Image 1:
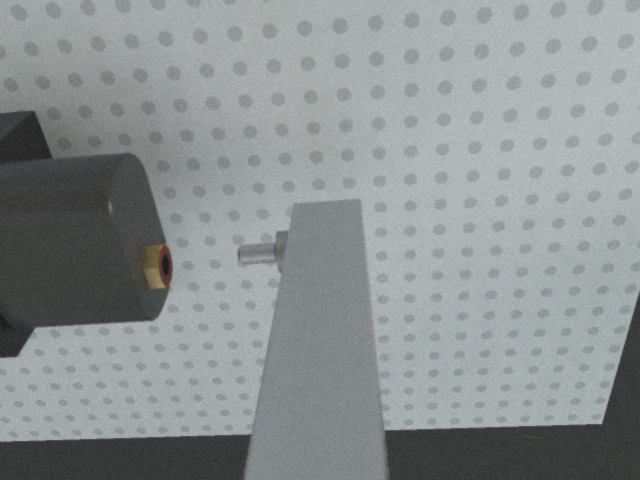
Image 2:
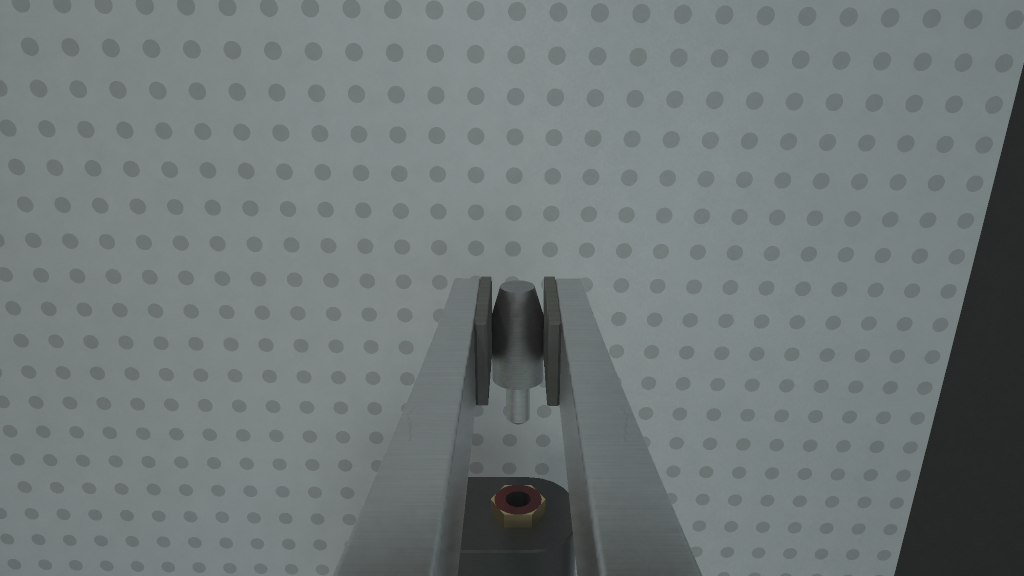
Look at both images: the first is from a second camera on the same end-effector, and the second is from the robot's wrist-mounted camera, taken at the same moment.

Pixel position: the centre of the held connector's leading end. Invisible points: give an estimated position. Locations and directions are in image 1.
[239, 255]
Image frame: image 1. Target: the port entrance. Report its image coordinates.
[165, 265]
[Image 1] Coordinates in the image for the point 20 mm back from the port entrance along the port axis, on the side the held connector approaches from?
[237, 260]
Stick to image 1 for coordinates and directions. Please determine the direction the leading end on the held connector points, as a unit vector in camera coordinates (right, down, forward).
[-0.99, 0.07, 0.08]
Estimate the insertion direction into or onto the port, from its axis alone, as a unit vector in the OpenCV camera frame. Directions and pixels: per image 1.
[-1.00, 0.07, 0.07]
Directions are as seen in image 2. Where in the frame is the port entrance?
[518, 499]
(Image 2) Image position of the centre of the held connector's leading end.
[518, 420]
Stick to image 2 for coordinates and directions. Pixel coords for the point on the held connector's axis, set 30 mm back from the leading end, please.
[517, 299]
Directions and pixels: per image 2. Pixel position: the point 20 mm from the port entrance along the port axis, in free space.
[518, 426]
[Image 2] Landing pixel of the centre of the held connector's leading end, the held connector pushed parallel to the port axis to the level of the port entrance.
[518, 491]
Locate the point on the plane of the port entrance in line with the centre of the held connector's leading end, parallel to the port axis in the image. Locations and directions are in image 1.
[168, 259]
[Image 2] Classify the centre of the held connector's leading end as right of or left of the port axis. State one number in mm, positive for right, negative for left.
0.0
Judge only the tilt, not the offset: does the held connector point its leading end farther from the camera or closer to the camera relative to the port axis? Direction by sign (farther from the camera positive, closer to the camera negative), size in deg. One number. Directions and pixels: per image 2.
0
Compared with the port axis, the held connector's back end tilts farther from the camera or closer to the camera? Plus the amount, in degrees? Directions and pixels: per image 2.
0°
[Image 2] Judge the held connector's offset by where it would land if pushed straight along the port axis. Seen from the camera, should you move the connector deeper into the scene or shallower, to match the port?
Shallower
